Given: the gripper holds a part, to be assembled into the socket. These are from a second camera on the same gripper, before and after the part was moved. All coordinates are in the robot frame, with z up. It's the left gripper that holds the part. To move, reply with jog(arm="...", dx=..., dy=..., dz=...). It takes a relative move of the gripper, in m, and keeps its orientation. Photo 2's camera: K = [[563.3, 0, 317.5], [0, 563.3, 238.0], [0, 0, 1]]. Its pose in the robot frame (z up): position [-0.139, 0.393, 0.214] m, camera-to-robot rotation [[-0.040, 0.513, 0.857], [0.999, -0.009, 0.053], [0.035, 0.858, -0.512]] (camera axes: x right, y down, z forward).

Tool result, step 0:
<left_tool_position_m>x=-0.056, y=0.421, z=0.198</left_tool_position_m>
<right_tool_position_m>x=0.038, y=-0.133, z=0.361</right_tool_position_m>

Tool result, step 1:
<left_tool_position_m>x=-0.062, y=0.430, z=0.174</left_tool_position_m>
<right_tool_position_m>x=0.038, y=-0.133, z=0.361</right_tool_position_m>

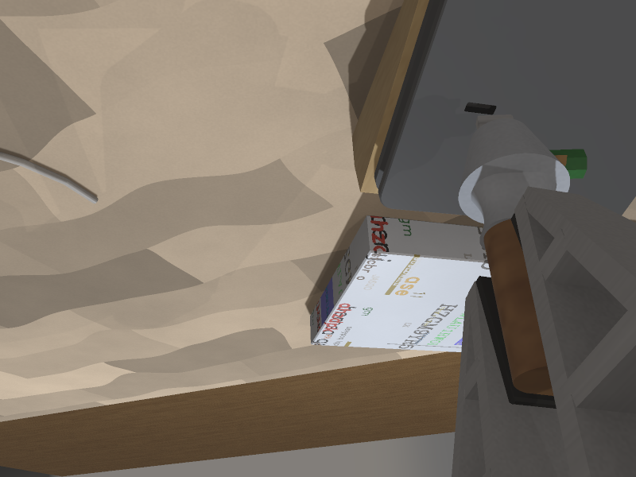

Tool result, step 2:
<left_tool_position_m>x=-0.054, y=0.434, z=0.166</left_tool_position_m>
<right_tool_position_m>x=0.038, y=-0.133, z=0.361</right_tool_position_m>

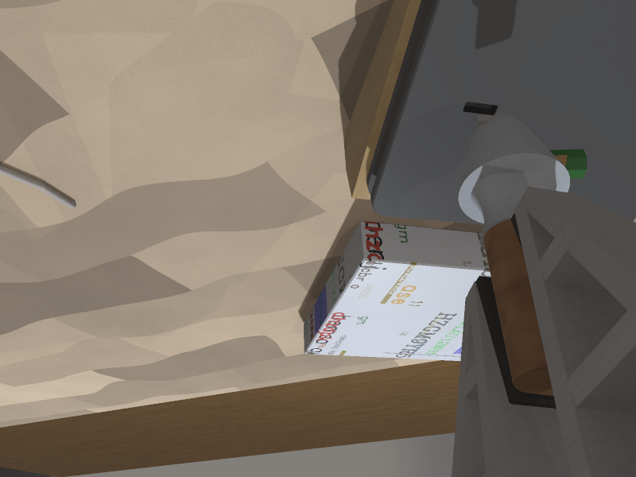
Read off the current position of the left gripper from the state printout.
x=-0.054, y=0.434, z=0.166

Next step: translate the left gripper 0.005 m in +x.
jog(arm="left", dx=0.005, dy=0.000, dz=0.000)

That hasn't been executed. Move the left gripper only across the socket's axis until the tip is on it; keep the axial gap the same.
jog(arm="left", dx=0.002, dy=0.000, dz=0.000)

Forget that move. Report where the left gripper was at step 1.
x=-0.062, y=0.430, z=0.174
